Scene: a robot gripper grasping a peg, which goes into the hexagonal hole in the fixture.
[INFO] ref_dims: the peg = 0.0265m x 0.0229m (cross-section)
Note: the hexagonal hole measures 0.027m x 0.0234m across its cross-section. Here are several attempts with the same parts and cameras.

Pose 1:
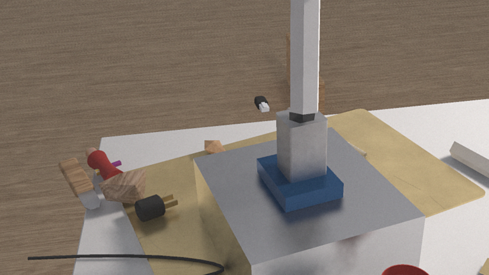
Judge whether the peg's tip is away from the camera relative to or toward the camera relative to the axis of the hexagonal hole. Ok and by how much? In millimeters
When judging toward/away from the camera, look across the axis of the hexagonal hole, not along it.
toward, 5.7 mm
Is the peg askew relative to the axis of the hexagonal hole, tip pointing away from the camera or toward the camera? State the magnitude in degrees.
toward, 11°
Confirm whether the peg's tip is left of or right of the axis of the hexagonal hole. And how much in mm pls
right, 2.6 mm
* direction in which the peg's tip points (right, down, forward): [0.02, 0.95, 0.32]

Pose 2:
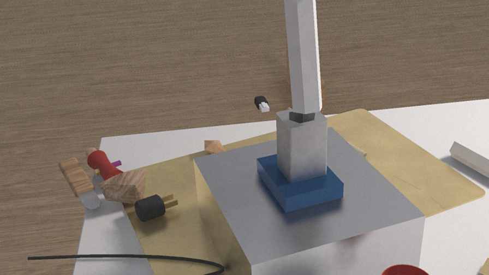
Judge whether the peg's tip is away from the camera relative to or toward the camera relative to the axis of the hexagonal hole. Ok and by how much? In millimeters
toward, 13.6 mm
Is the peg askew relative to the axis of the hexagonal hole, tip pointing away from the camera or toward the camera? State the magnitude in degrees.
toward, 10°
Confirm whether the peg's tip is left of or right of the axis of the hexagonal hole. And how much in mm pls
right, 5.3 mm
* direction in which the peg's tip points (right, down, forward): [0.10, 0.94, 0.32]

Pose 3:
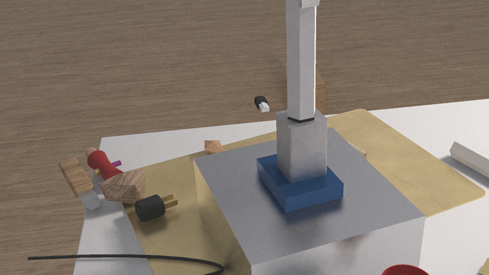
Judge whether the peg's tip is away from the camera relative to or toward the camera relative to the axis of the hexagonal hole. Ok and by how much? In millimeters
0.0 mm
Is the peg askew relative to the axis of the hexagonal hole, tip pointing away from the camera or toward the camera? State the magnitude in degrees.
0°
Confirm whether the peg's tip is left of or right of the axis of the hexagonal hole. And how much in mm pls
0.0 mm
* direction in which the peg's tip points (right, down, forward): [0.05, 0.87, 0.49]

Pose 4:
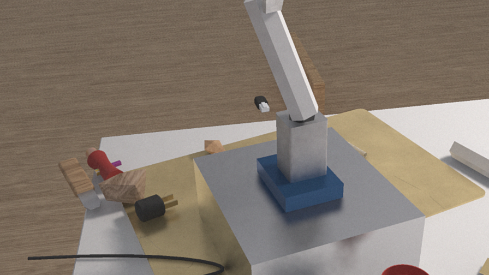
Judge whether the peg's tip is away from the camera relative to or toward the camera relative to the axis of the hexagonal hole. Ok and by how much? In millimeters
toward, 5.5 mm
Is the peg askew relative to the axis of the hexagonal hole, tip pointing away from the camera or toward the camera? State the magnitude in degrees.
toward, 5°
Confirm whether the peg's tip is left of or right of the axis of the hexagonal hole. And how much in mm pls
right, 3.4 mm
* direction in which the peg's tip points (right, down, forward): [0.39, 0.85, 0.36]
